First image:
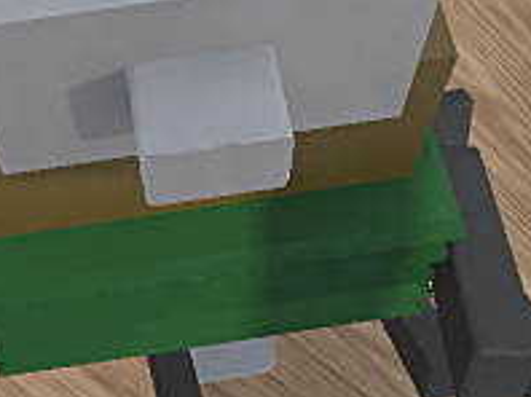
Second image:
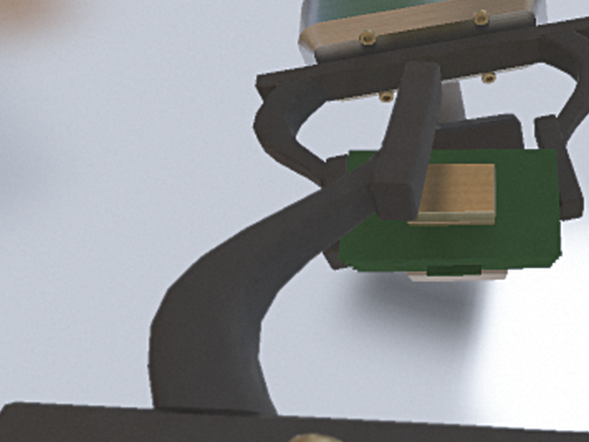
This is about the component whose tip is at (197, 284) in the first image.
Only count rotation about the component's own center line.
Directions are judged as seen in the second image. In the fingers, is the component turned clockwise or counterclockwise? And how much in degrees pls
clockwise, 11°
